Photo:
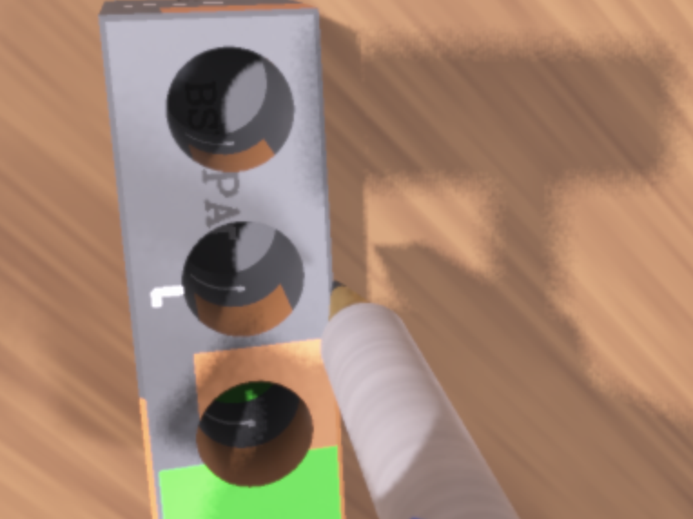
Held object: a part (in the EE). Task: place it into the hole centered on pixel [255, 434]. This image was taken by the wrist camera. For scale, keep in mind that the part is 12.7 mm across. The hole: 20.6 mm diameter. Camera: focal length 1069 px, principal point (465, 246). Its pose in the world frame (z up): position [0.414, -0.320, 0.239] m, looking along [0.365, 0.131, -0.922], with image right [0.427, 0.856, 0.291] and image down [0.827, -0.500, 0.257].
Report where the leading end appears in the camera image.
(335, 283)
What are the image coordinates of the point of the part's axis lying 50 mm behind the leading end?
(395, 411)
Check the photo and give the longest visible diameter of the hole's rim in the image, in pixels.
119 px
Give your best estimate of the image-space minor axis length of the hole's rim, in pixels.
104 px
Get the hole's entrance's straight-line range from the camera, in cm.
19.6 cm
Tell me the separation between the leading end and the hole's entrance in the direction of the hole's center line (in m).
0.0084 m
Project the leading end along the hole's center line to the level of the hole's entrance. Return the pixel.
(327, 269)
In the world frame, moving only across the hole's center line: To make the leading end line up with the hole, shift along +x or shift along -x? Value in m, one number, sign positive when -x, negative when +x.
-0.0201
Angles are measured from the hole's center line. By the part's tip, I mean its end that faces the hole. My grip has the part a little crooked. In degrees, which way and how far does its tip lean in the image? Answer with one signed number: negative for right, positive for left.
-2°
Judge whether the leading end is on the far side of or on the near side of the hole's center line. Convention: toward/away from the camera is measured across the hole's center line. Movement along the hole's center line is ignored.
Near side
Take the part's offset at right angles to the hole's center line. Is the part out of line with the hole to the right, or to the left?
right
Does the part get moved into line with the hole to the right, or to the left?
left
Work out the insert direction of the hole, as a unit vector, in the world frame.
[0.00, 0.00, -1.00]
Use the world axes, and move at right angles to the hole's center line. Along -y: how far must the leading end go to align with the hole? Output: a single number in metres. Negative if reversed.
0.0254
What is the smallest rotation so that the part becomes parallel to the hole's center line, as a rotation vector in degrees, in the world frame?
[-2, 0, 0]
